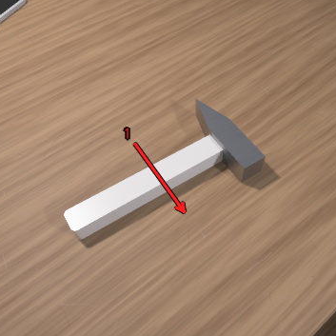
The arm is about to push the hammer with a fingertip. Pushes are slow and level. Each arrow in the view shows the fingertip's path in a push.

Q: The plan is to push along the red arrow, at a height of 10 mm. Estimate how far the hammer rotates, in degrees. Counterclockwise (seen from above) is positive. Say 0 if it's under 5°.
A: 39
